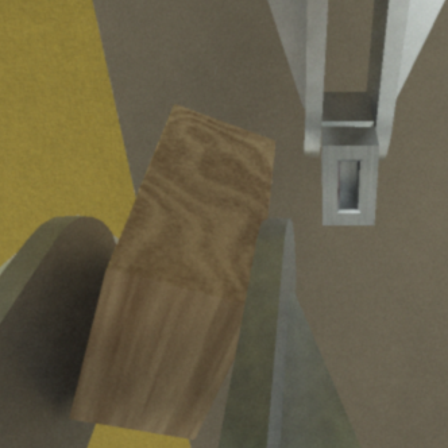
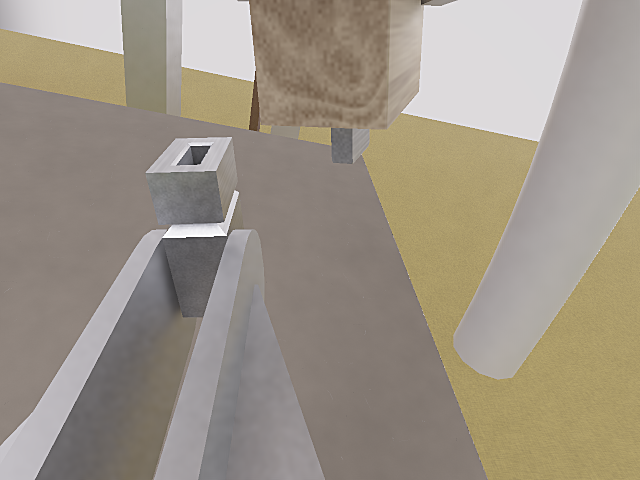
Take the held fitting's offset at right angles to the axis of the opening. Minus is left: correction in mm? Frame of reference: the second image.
-19.9 mm
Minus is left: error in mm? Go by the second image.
19.9 mm
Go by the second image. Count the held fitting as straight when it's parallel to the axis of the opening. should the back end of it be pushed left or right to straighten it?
right
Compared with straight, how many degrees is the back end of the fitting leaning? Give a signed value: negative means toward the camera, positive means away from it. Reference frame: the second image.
+2°
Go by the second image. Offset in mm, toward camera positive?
4.5 mm
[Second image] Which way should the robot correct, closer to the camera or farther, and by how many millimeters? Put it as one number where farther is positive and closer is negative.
+4.5 mm
